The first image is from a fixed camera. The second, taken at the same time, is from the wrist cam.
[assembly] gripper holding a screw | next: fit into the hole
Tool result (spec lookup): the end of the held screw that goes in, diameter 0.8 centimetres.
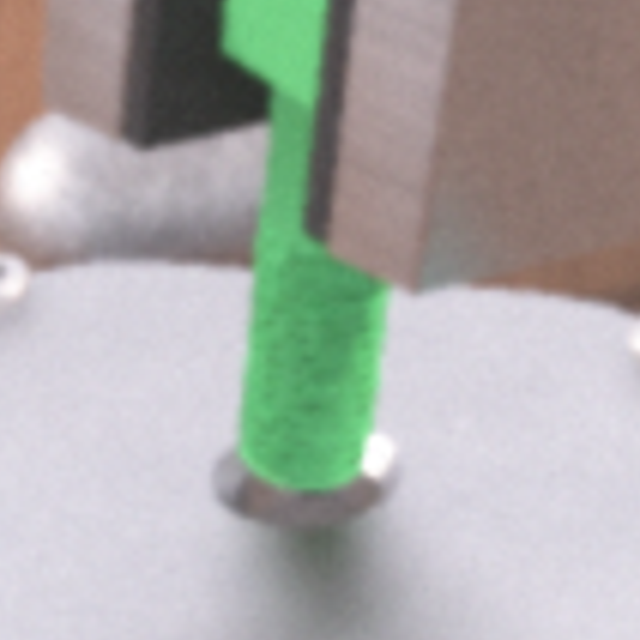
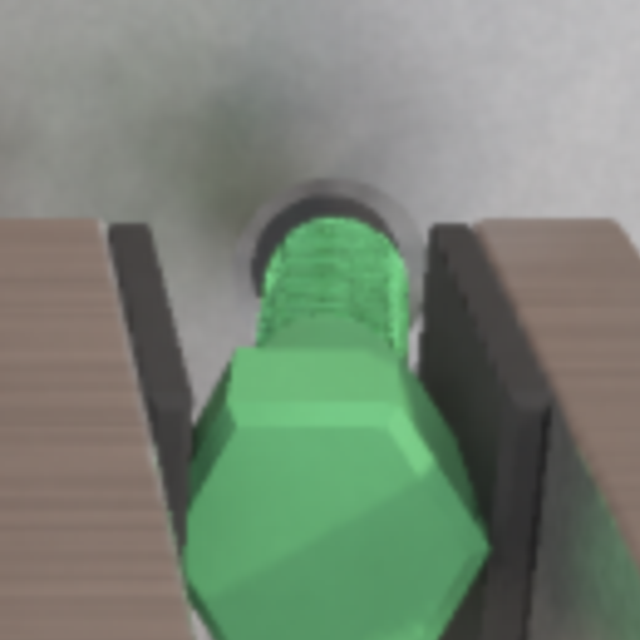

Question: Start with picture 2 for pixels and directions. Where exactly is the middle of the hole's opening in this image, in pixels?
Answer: [330, 275]
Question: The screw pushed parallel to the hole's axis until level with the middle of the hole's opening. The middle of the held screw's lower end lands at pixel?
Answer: [330, 274]
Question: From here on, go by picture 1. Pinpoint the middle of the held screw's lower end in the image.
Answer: [303, 447]
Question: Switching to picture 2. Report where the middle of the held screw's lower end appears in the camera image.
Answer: [337, 284]
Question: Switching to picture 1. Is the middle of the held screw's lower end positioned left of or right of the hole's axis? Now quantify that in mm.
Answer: 0.0 mm
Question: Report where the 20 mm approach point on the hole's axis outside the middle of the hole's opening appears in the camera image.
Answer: [283, 178]
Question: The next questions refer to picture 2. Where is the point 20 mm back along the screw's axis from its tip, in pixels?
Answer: [328, 406]
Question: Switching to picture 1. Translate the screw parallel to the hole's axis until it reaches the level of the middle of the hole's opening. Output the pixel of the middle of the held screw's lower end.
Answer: [305, 475]
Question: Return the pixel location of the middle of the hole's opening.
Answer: [305, 474]
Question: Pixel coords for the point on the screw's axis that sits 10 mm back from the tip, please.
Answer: [318, 317]
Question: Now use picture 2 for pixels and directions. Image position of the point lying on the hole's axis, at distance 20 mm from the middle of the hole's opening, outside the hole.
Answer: [409, 394]
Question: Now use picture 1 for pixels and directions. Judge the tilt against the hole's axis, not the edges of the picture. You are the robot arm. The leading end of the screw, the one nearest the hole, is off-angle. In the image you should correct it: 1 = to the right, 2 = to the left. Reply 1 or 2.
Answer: 1
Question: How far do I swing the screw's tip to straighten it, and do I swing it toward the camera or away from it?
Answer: 9°, toward the camera
